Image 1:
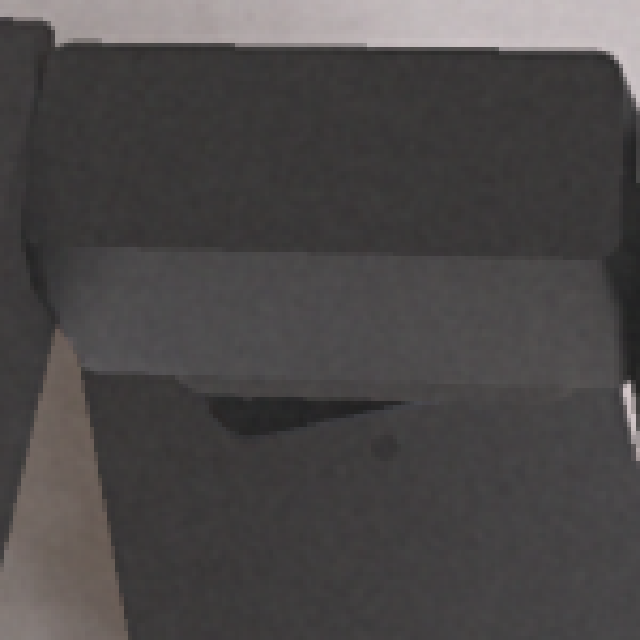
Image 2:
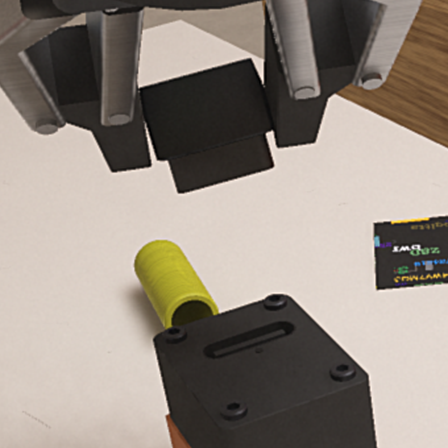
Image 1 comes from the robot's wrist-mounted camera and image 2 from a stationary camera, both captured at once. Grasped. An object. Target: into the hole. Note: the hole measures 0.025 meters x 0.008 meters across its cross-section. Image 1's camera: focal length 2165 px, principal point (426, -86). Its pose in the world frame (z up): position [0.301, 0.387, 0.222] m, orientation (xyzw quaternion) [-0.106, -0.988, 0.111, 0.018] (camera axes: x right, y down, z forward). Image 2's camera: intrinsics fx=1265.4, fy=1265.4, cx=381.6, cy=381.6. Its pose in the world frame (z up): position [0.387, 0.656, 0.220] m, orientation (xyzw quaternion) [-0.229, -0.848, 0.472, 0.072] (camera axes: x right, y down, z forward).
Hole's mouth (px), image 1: (366, 357)
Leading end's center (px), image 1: (378, 337)
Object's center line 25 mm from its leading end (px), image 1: (326, 155)
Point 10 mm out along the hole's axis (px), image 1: (364, 353)
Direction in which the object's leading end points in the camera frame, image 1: [0.08, 0.50, 0.86]
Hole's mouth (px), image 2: (249, 339)
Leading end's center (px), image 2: (226, 180)
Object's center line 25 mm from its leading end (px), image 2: (196, 77)
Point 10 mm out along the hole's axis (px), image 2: (243, 306)
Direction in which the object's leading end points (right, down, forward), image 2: [0.25, 0.93, 0.29]
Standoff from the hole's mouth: 44.7 mm
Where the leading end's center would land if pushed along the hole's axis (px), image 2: (254, 338)
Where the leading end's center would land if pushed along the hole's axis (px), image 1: (384, 356)
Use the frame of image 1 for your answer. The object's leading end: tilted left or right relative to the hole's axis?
Right
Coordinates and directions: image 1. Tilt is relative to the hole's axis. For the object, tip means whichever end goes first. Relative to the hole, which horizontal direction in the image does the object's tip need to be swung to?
Left
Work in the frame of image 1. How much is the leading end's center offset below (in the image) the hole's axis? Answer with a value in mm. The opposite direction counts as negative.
-0.1
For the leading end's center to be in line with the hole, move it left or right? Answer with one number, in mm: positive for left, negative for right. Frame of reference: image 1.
1.4
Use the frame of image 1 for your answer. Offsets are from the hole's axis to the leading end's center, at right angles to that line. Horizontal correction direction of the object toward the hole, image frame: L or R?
L
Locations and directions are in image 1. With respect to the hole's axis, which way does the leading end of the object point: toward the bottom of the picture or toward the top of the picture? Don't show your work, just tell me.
Down
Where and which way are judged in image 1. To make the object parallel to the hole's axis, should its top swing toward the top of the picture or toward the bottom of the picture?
Down
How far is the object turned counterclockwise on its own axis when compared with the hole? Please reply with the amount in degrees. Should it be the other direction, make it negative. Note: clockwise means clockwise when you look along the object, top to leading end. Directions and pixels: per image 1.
-15
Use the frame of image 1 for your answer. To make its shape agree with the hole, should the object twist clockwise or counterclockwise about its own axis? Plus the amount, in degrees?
Counterclockwise, 15°
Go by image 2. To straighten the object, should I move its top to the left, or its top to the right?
Top to the right
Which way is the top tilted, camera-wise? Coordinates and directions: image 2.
Away from the camera.
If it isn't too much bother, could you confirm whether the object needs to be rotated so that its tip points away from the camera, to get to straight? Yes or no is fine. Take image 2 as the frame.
Yes
